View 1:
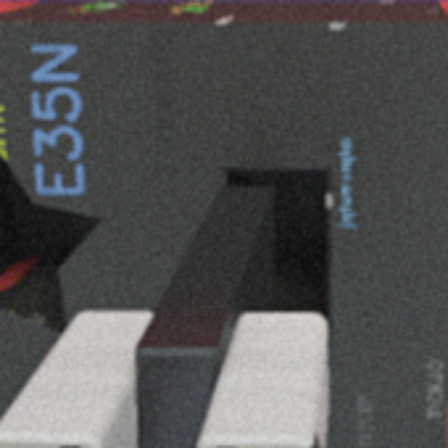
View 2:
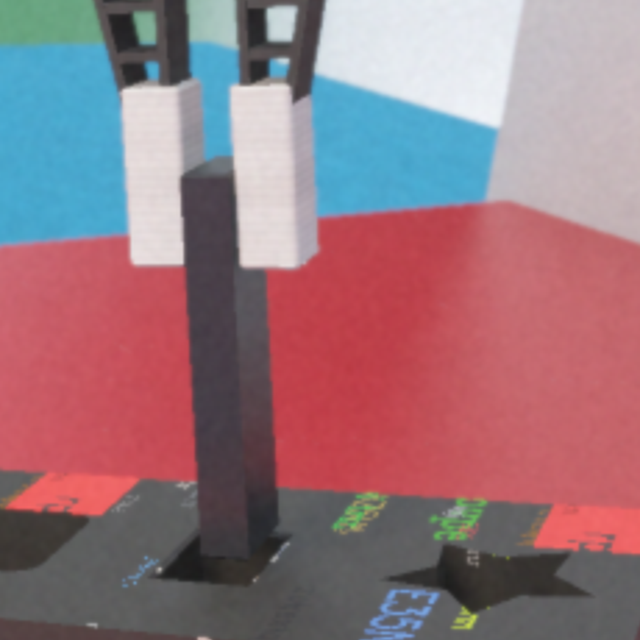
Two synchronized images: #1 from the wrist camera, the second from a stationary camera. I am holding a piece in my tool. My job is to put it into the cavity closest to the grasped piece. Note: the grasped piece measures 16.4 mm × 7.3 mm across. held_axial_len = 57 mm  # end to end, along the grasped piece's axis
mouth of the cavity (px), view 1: (277, 252)
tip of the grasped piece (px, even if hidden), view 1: (248, 243)
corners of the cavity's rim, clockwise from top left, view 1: (226, 172), (327, 172), (327, 331), (229, 330)
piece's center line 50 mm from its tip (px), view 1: (191, 401)
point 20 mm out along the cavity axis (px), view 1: (264, 301)
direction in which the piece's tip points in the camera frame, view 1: [0.02, -0.15, 0.99]
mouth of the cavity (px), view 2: (222, 555)
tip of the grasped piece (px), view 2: (240, 542)
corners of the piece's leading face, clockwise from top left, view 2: (235, 525), (275, 527), (246, 560), (205, 557)
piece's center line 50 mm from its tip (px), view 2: (223, 214)
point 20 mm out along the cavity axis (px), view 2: (215, 427)
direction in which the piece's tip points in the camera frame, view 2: [0.08, 0.99, 0.15]
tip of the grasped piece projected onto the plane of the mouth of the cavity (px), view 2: (241, 562)
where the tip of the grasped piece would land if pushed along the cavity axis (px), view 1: (251, 236)
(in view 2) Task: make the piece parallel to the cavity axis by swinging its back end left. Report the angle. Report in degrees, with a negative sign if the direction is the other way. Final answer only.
0
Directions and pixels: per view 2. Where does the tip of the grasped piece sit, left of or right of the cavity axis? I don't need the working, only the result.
right
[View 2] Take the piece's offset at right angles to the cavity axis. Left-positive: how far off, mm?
-3 mm
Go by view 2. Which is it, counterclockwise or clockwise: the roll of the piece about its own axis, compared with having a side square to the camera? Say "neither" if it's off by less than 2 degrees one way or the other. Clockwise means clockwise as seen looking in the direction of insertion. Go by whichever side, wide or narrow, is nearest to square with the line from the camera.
clockwise
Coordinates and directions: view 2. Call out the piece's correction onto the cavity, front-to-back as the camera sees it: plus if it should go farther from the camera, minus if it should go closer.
+3 mm
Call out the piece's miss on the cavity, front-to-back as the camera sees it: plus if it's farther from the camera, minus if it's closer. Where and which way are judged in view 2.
-3 mm
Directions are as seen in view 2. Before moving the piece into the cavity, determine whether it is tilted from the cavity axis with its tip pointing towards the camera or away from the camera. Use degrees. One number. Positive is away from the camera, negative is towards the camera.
0
